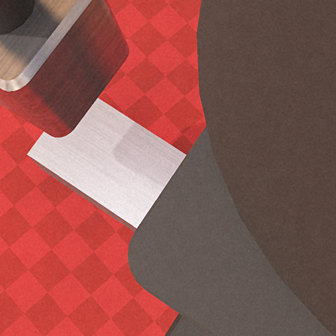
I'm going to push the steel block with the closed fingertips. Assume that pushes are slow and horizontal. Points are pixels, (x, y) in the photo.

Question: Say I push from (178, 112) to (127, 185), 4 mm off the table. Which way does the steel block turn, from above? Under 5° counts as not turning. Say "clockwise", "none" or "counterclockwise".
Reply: clockwise
